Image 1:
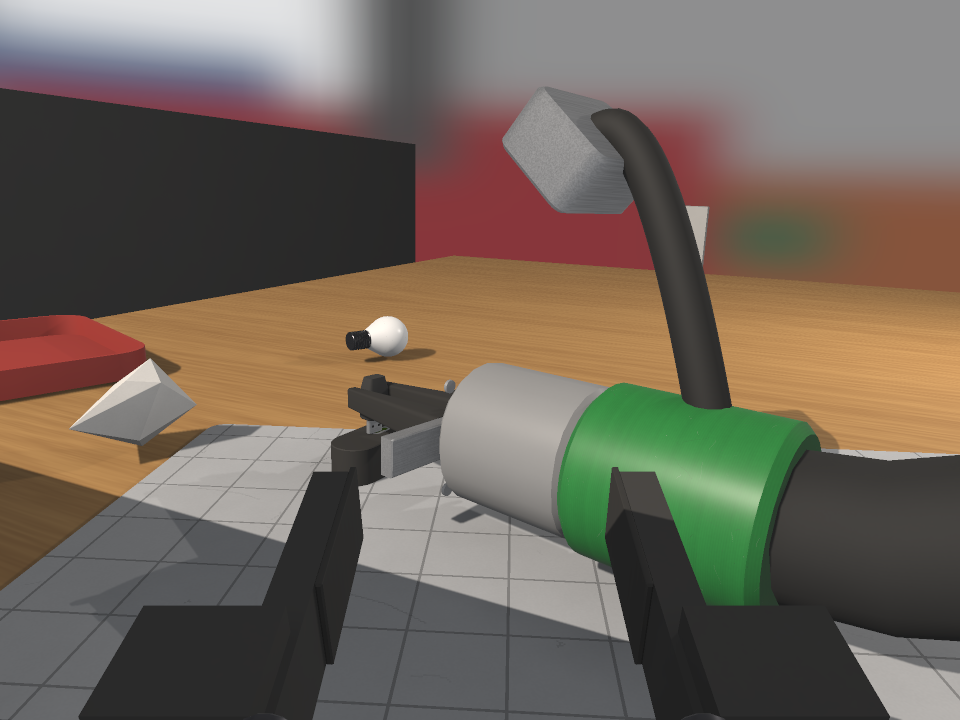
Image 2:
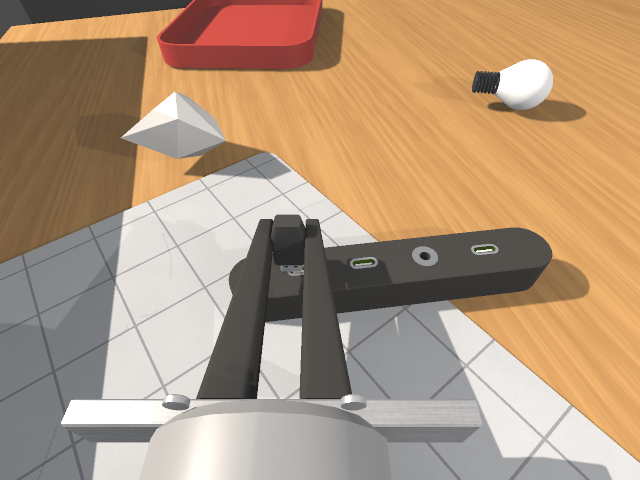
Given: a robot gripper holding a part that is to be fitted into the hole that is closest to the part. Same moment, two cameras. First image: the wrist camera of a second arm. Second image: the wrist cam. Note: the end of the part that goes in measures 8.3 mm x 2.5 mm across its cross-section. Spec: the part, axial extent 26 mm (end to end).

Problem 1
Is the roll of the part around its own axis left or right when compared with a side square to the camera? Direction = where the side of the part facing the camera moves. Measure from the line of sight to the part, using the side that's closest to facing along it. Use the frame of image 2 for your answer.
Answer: left

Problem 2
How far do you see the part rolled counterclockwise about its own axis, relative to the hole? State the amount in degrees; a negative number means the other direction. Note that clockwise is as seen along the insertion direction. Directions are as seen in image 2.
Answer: -7.1

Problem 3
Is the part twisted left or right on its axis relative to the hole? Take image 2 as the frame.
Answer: left

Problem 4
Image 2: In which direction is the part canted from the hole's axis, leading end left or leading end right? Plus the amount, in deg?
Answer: 1.2 degrees left

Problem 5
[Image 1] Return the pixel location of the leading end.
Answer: (374,431)

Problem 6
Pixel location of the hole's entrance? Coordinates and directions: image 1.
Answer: (380,430)

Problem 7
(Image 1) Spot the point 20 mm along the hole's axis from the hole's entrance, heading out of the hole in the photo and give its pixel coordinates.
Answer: (379,388)

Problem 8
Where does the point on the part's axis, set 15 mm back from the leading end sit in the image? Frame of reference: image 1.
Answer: (374,400)

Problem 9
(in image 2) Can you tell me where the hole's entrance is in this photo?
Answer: (301,269)

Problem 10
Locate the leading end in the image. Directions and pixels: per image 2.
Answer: (291,269)

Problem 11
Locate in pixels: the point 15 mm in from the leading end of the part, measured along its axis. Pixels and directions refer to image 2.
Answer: (289,243)

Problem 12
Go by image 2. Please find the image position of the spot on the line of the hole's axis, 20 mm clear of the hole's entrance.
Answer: (297,234)

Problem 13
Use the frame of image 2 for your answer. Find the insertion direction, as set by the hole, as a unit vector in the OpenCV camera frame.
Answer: [0.02, 0.67, 0.74]

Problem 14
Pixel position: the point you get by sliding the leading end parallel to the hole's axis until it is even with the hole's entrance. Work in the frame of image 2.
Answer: (291,269)

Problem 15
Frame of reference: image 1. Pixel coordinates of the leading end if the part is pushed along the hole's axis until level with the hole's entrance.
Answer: (374,432)

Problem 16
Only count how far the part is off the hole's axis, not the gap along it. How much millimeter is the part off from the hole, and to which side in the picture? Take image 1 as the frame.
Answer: 3 mm to the left

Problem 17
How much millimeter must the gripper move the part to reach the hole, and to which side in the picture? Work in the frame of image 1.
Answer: 3 mm to the right
